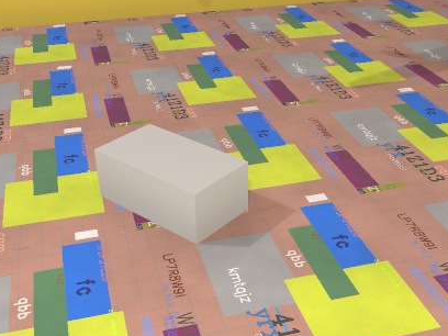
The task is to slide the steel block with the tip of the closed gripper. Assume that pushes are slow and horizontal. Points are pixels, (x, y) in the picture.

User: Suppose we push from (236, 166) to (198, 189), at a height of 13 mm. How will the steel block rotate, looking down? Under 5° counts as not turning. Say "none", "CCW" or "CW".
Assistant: CW

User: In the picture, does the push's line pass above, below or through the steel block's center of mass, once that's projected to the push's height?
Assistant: Below it

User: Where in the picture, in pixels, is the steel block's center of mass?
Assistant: (171, 179)

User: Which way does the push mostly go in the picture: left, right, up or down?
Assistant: left
